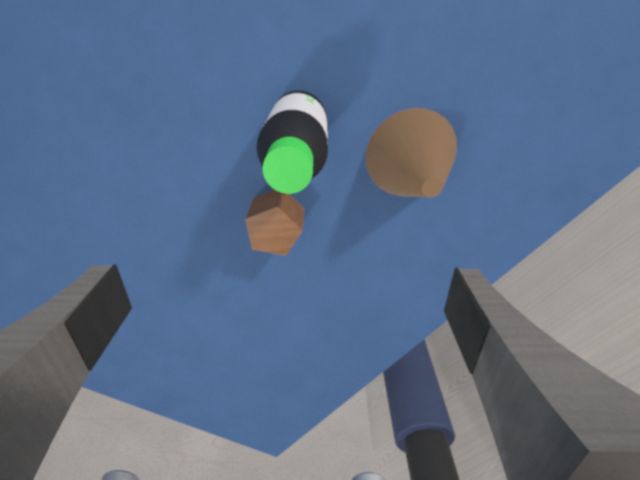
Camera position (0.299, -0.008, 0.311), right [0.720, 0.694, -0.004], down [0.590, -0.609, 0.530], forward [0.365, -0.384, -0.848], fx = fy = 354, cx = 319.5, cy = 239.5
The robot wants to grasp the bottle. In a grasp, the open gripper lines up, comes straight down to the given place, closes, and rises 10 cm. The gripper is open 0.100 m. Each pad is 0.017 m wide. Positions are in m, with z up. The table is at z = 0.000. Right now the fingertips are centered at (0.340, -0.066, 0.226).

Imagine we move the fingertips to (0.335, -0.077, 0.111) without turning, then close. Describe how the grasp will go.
It's held firmly, and lifts cleanly.

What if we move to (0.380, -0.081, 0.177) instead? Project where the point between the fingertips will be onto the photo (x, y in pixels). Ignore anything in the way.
(338, 283)

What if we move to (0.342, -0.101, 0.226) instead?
(225, 346)

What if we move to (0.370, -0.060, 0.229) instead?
(366, 332)

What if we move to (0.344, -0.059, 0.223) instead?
(312, 275)

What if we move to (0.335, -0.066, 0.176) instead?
(287, 204)

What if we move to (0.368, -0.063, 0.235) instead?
(357, 349)

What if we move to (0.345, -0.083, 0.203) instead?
(271, 280)
